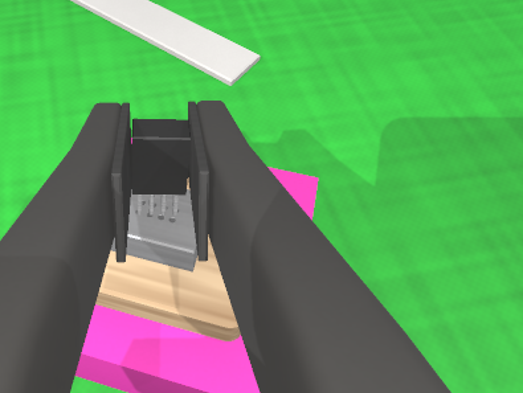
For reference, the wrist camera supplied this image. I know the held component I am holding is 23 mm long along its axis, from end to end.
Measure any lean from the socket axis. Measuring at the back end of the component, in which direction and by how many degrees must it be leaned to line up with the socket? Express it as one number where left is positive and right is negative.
+3°
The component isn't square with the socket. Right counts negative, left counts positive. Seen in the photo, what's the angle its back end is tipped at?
-3°
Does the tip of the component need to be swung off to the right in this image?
Yes.
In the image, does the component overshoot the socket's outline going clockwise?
No.
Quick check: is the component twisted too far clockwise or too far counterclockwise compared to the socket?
counterclockwise
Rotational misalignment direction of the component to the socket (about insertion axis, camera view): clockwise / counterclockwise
counterclockwise
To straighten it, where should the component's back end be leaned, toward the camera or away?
It should be leaned toward the camera.
